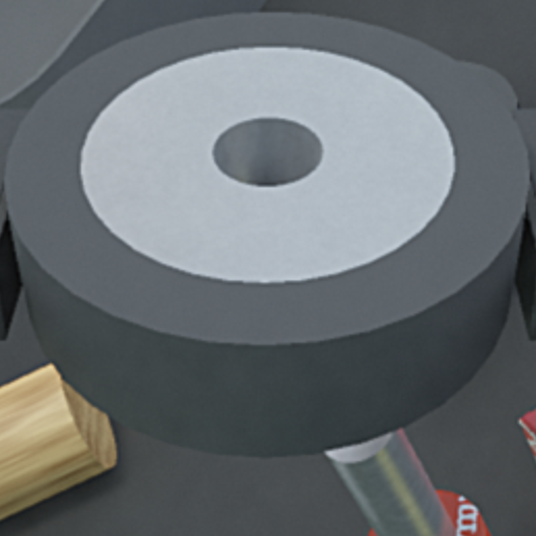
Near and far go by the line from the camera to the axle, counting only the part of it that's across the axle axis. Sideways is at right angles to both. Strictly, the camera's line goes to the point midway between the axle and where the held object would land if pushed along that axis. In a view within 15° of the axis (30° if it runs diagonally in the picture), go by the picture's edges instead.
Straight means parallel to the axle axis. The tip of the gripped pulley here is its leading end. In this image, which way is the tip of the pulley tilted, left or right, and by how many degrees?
Left, 20 degrees
